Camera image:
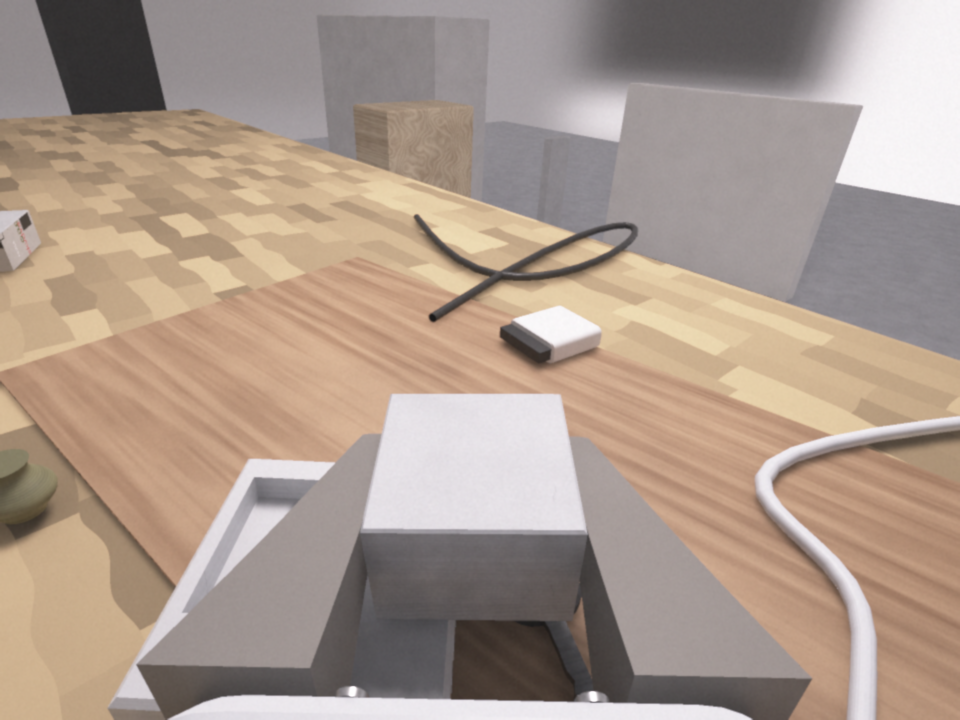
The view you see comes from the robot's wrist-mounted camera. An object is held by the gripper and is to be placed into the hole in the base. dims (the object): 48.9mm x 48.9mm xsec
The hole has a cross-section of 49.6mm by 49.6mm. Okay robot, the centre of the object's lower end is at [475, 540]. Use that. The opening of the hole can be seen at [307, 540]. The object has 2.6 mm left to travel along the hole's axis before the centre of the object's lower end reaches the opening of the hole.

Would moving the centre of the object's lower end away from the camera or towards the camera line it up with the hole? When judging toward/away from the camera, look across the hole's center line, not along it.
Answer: Away

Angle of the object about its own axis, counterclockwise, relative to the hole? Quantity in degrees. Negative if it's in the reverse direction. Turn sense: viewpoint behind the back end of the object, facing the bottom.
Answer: 1

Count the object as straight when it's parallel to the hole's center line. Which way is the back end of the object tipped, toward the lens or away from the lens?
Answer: Toward the lens

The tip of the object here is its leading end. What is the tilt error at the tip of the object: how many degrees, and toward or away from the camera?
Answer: 3° away from the camera
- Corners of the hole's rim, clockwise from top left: [254, 476], [404, 483], [378, 622], [181, 612]
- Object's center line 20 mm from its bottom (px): [474, 492]
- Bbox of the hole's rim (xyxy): [181, 476, 404, 622]
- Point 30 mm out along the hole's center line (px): [293, 460]
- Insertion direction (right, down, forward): [-0.03, 0.85, 0.52]
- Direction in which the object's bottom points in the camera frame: [0.01, 0.82, 0.57]
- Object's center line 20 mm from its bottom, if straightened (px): [477, 489]
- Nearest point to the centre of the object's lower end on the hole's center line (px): [306, 533]
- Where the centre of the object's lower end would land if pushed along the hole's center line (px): [474, 546]
